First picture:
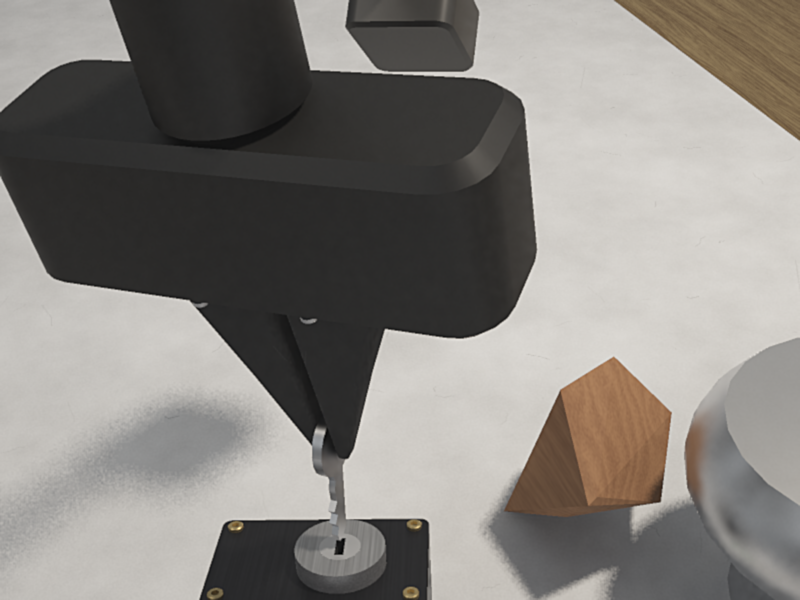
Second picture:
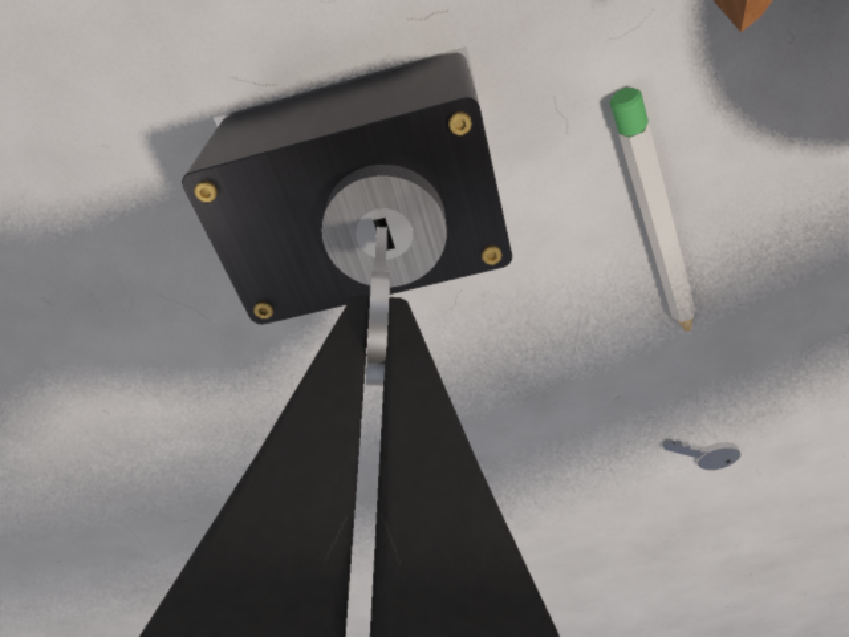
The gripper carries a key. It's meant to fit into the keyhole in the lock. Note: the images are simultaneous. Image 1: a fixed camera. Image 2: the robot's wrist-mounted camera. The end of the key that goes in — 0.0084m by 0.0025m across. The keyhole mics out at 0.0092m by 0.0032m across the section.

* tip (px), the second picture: (381, 237)
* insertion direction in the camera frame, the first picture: [0.04, 0.91, 0.41]
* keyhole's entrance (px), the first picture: (339, 546)
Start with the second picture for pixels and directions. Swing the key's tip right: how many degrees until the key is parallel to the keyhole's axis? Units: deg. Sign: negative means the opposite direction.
0.7
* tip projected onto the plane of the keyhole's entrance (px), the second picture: (381, 231)
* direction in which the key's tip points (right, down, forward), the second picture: [-0.03, -0.57, 0.82]
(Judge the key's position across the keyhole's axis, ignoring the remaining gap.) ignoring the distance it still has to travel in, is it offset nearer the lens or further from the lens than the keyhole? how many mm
nearer the lens, 1 mm
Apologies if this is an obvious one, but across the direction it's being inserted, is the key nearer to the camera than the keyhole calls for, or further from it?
nearer
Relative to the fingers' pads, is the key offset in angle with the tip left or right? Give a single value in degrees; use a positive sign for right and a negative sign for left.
-0.7
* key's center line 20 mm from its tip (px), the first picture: (335, 489)
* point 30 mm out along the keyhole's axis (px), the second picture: (380, 299)
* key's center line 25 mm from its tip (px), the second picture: (378, 290)
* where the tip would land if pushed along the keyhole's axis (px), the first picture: (338, 544)
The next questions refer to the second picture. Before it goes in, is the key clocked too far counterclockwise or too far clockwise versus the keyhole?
clockwise
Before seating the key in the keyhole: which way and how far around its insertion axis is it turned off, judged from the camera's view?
clockwise 20.2°
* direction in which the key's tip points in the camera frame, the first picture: [0.03, 0.91, 0.41]
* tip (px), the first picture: (338, 537)
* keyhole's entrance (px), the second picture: (384, 234)
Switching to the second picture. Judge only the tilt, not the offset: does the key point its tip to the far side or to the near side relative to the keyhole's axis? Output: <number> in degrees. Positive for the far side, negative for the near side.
0.3
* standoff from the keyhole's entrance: 3 mm
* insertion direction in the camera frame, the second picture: [-0.02, -0.57, 0.82]
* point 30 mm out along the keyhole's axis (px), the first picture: (334, 473)
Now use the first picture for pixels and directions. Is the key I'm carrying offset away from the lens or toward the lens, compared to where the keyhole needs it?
It's offset away from the lens.
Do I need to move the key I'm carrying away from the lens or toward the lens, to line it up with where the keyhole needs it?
I need to move it toward the lens.
